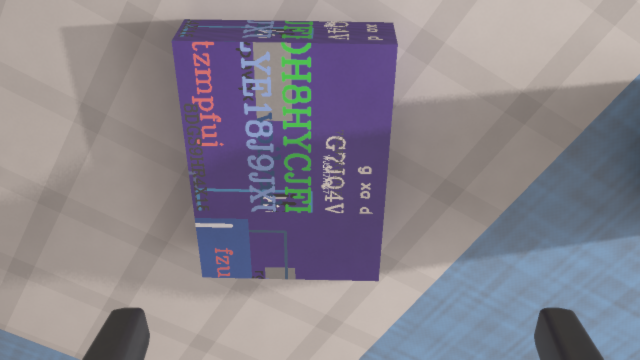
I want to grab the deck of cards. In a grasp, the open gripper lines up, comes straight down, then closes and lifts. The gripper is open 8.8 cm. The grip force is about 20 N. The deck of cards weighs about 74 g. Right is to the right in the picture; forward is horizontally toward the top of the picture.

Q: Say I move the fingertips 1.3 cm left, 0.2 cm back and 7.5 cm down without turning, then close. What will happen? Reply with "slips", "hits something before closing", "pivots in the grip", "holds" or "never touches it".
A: holds

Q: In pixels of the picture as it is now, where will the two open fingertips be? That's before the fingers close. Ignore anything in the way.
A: [164, 157] and [433, 155]
